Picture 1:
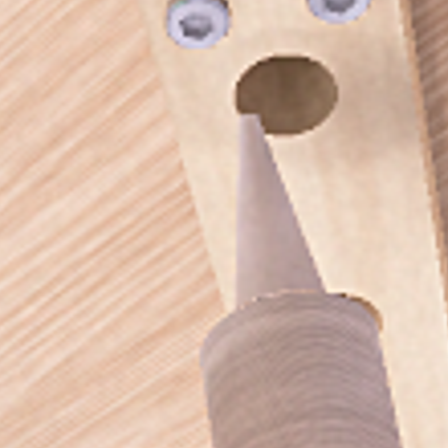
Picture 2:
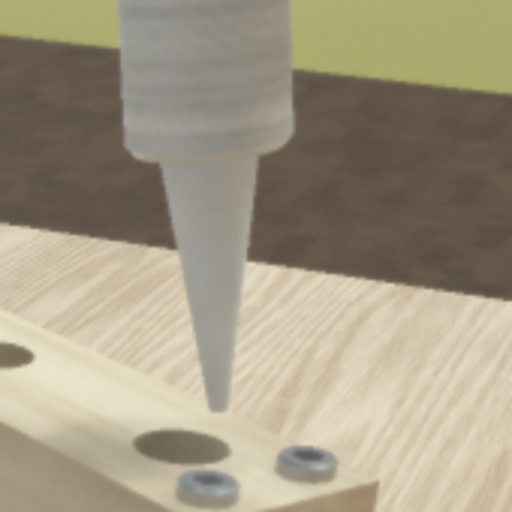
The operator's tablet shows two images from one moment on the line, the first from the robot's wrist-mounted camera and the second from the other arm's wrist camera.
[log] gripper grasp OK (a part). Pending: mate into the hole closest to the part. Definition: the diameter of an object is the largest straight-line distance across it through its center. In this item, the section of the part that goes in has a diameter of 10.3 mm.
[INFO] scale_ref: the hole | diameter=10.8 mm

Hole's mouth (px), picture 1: x=285, y=96
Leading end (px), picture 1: x=248, y=120
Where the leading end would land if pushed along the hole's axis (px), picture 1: x=247, y=95
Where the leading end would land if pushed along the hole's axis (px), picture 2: x=214, y=443
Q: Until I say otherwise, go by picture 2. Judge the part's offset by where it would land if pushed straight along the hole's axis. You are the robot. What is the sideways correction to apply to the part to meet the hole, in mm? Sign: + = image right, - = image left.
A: -3 mm
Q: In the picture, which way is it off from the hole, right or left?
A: right
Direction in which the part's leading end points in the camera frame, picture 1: [-0.11, -0.86, 0.49]
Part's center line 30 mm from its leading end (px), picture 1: x=290, y=358
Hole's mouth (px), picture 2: x=181, y=446
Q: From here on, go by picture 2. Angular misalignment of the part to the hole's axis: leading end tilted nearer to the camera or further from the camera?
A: Nearer
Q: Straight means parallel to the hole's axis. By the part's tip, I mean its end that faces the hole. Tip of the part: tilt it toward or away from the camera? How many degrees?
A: Away, 2°
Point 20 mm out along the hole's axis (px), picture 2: x=202, y=266
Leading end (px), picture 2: x=218, y=410
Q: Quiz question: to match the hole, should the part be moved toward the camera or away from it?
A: Toward it
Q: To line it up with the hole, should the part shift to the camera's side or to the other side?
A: the camera's side
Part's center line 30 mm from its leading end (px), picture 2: x=208, y=126
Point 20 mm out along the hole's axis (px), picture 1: x=293, y=233
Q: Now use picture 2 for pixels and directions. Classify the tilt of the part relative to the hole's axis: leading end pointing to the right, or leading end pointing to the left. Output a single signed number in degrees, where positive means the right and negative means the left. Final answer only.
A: 9
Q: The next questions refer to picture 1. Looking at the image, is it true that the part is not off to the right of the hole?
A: Yes
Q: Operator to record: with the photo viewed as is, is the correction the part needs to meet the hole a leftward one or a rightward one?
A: Rightward
